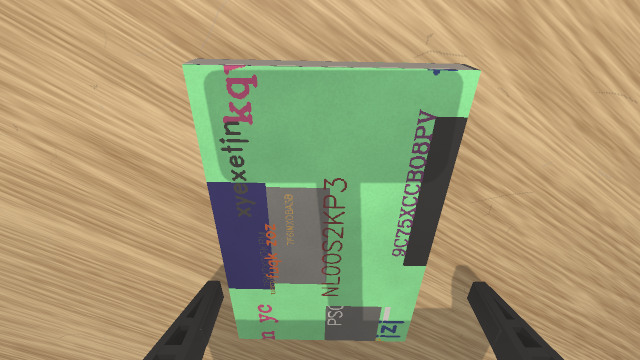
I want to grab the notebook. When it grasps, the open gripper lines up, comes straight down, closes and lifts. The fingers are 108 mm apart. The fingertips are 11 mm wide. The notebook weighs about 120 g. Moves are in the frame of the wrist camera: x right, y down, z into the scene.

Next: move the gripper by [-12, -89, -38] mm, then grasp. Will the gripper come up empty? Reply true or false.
true

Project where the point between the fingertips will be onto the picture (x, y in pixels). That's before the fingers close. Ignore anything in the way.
[318, 45]
